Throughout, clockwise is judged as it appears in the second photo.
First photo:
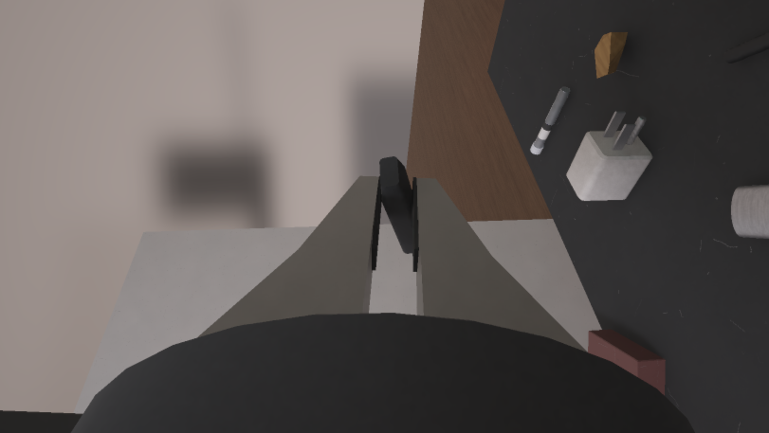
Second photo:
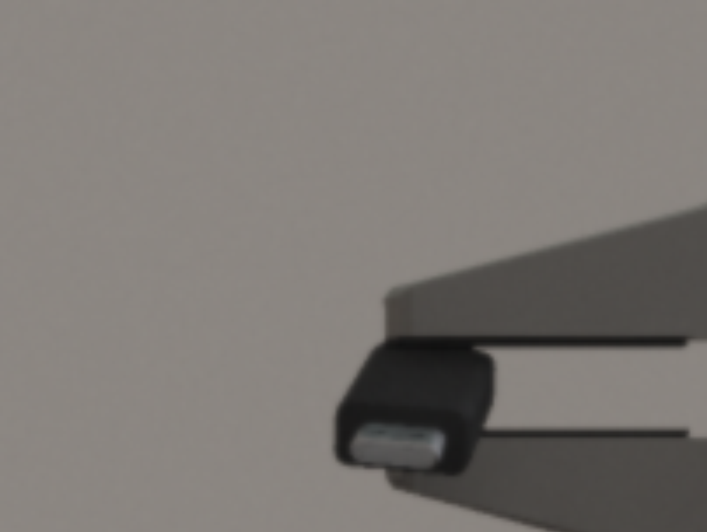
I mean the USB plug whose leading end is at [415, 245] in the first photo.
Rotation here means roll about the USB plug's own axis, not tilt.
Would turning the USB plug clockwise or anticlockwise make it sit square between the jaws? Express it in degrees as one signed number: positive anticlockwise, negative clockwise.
5
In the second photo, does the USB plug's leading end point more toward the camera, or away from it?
toward
